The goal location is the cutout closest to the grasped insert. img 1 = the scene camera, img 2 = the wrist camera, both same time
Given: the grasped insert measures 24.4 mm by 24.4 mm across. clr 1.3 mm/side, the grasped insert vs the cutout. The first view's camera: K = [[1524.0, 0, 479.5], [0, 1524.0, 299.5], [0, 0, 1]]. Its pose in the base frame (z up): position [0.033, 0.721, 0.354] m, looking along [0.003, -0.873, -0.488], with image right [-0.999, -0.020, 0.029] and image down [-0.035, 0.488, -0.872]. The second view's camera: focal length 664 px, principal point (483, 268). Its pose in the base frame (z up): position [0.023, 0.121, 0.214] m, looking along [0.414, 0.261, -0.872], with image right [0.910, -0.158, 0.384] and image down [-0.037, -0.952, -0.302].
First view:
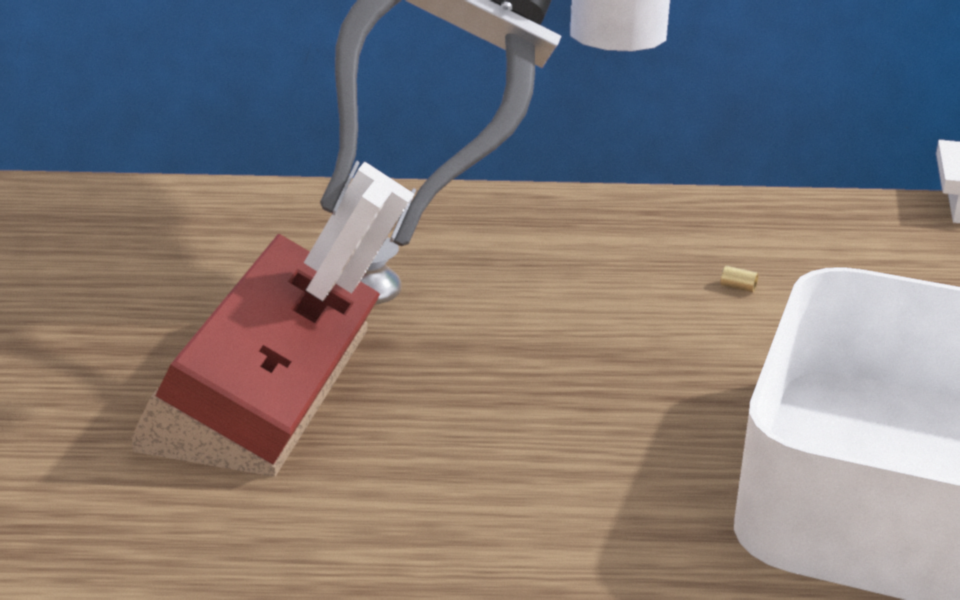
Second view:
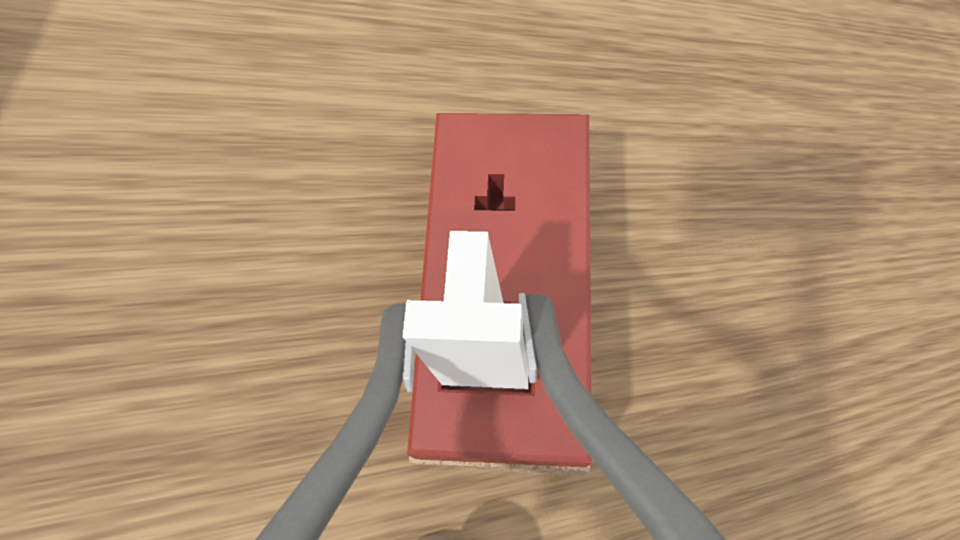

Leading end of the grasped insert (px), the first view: (324, 282)
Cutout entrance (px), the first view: (314, 300)
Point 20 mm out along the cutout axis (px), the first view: (333, 266)
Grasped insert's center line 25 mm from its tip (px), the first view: (349, 240)
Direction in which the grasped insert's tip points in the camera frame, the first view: [-0.48, 0.70, 0.52]
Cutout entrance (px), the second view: (488, 346)
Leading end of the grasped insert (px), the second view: (487, 344)
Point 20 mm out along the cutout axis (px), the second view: (484, 328)
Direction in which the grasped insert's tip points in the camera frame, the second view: [0.09, 0.35, 0.93]
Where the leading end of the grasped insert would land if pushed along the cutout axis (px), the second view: (488, 352)
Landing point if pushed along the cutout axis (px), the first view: (315, 298)
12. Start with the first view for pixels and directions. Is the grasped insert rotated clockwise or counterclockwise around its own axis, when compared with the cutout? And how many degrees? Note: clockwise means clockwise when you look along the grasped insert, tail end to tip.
1 deg clockwise
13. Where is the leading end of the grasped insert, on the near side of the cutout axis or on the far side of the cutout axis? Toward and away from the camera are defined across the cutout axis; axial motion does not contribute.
Far side
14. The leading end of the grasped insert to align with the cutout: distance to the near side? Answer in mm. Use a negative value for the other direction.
1.9
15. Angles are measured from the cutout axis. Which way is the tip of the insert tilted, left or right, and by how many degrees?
Left, 2 degrees
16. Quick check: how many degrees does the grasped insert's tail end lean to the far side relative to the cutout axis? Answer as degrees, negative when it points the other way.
0
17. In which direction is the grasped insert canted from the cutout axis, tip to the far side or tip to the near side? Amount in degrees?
0 deg
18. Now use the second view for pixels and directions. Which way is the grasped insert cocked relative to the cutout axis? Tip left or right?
Right
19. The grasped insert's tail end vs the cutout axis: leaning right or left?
Left
